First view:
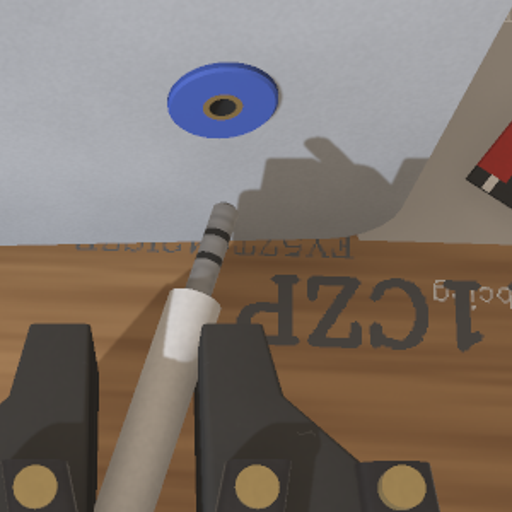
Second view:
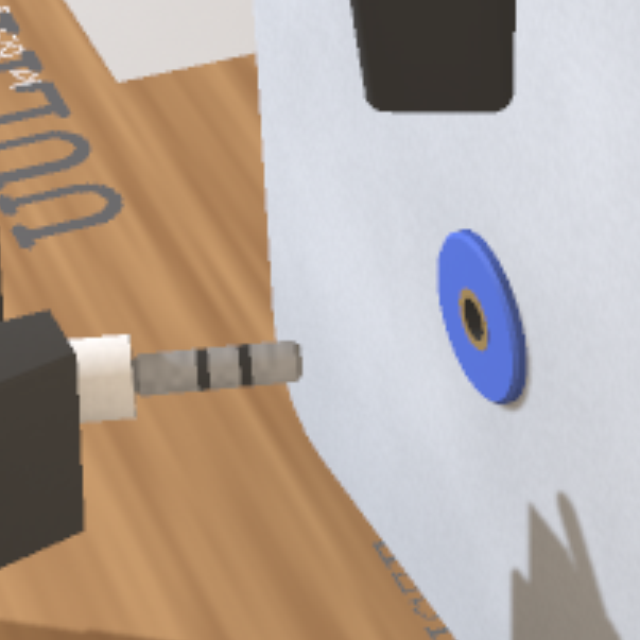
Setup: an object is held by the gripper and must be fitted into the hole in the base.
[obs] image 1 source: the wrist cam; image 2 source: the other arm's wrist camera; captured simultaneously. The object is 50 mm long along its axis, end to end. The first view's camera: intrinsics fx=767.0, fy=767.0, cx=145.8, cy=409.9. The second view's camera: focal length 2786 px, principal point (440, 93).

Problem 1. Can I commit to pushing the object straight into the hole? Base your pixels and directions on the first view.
No. Swing the object's tail end 19 deg right, pivoting on its tip. Shift the object 1.0 mm to the far side. Then guide it straight in.
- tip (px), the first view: (226, 207)
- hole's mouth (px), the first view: (222, 107)
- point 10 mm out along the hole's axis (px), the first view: (224, 171)
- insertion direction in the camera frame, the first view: [0.00, -0.97, 0.25]
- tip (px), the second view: (301, 360)
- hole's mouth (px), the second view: (473, 319)
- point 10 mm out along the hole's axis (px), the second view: (367, 350)
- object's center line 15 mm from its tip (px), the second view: (120, 377)
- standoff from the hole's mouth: 16.0 mm
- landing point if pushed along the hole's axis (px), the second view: (474, 309)
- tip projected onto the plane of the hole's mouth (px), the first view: (223, 102)

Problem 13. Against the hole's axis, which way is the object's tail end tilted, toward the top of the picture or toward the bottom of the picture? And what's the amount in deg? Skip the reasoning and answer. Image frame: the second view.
up, 11 deg
